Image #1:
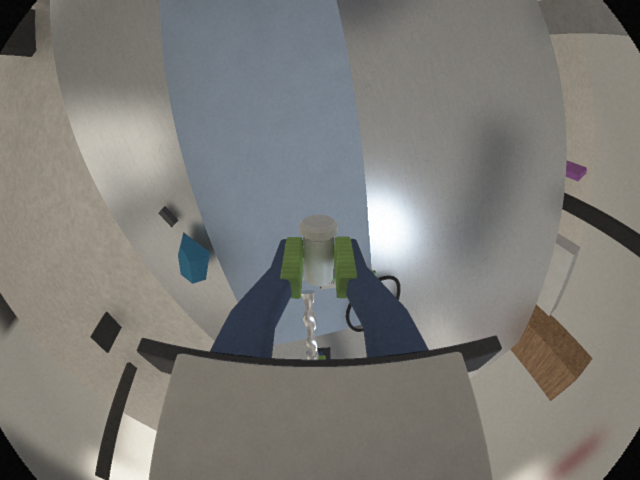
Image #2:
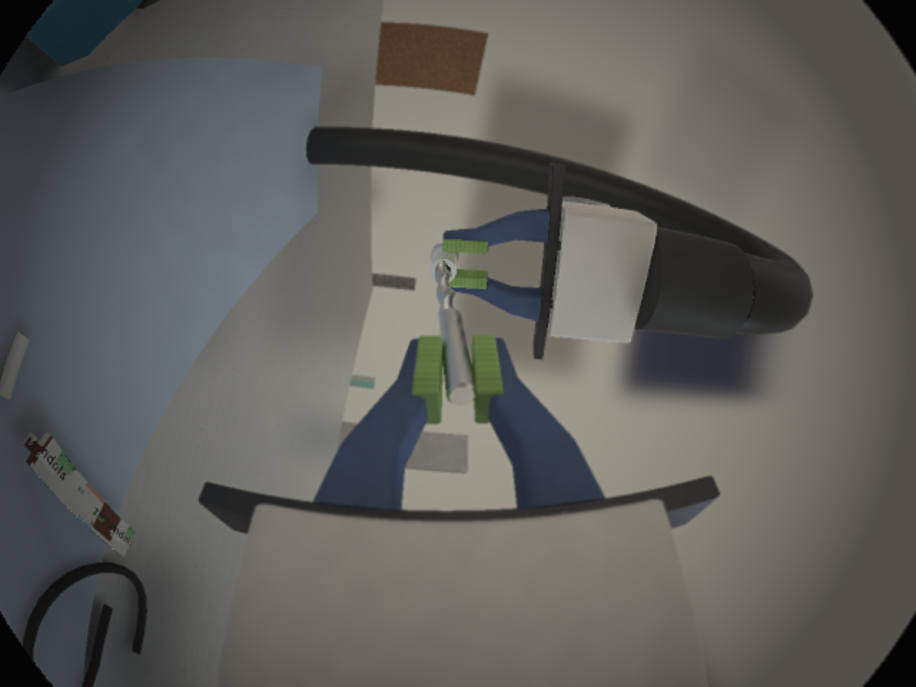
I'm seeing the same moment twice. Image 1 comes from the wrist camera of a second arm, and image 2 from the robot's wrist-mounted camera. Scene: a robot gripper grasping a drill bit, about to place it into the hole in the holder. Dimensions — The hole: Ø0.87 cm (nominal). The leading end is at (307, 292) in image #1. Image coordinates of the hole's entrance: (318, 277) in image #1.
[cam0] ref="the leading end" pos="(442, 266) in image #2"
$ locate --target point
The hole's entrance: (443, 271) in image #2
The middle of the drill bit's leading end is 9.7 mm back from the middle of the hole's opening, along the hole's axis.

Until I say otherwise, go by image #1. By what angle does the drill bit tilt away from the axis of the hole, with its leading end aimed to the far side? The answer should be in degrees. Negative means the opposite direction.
5

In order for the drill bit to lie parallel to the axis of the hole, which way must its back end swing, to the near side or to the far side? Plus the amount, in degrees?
5 degrees to the far side

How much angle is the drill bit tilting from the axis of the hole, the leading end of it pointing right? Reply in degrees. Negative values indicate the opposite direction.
-1

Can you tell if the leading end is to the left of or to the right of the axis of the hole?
left

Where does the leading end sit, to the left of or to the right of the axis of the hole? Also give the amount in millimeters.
6.1 mm left
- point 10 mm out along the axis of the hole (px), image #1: (318, 292)
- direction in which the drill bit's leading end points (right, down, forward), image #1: [-0.03, -0.92, -0.40]
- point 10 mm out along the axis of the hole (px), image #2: (442, 278)
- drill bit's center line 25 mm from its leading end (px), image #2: (445, 287)
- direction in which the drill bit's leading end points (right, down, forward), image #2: [-0.09, -0.56, 0.82]
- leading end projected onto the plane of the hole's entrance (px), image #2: (443, 260)
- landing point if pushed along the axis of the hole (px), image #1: (306, 277)
